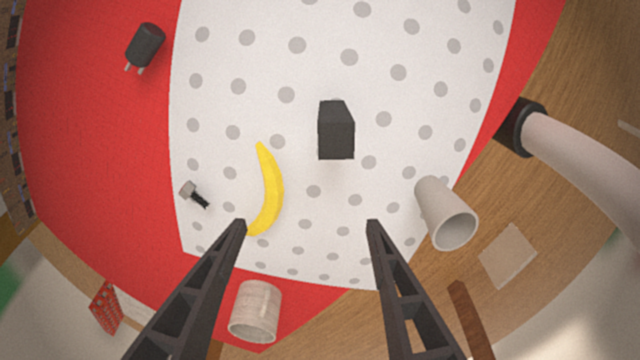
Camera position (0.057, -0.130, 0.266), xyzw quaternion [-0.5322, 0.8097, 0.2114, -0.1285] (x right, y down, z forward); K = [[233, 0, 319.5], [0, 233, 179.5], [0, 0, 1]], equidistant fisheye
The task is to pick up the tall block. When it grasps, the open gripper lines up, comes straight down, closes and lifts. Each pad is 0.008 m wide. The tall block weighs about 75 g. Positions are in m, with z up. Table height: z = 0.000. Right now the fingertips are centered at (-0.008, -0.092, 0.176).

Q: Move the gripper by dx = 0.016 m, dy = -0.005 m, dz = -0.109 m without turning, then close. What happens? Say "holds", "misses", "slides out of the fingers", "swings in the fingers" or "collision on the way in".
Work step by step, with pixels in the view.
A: Open fingertips: (277, 130) and (346, 130)
Their height above the table: 0.068 m
Way in: a finger hits the tall block at (350, 148).
Answer: collision on the way in

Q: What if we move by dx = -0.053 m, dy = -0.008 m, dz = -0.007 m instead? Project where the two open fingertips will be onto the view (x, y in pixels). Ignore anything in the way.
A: (305, 272) and (397, 269)

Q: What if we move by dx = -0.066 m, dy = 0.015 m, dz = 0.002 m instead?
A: (284, 298) and (372, 298)
